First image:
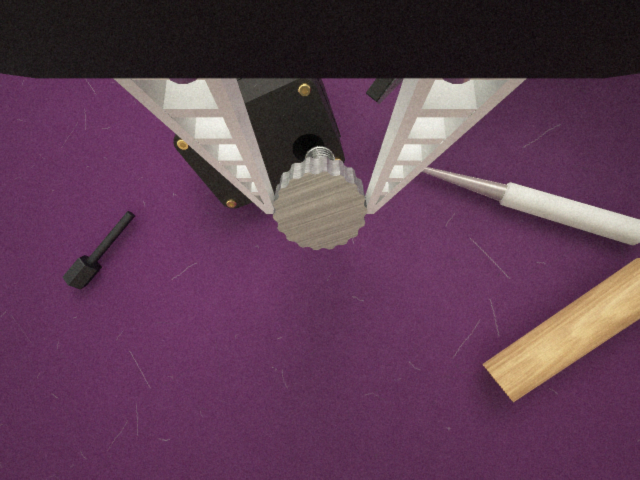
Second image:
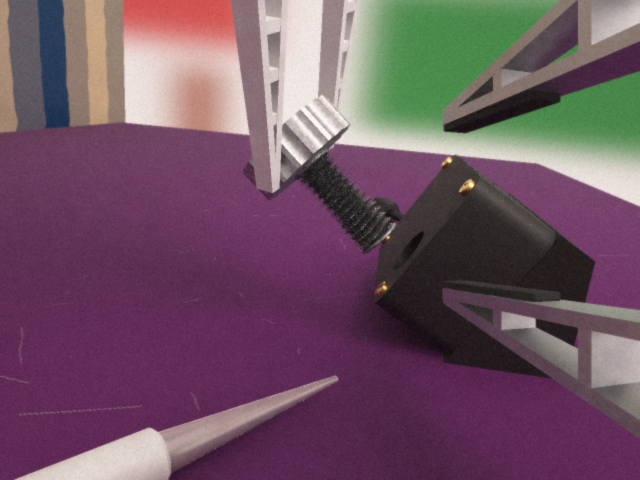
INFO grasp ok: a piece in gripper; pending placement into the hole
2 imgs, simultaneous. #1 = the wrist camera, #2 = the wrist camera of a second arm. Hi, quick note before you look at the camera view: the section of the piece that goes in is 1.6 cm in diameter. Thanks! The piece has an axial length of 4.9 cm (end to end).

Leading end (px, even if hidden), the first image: (320, 160)
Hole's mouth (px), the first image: (308, 148)
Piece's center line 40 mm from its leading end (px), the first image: (320, 202)
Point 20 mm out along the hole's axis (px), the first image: (312, 171)
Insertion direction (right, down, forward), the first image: [-0.11, -0.74, 0.67]
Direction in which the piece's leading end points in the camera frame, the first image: [0.00, -0.63, 0.78]
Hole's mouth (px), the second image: (408, 250)
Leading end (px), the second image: (379, 239)
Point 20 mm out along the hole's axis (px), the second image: (363, 217)
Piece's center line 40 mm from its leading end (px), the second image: (302, 154)
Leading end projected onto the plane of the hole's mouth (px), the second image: (405, 258)
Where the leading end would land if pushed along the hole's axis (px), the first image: (317, 148)

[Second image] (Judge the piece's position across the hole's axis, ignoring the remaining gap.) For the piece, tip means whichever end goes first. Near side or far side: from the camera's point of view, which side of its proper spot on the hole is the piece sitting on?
Near side

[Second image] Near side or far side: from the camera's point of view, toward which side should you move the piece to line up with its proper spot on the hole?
Far side

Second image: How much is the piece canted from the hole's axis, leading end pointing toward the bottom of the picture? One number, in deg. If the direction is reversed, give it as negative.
+11

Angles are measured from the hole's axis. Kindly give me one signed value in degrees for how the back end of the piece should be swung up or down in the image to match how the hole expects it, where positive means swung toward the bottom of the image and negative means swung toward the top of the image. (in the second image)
+11°

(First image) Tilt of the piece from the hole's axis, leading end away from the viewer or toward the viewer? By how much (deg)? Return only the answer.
Away, 10 degrees

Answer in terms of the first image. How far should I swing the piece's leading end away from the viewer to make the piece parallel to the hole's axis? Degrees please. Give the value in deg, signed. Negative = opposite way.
-10
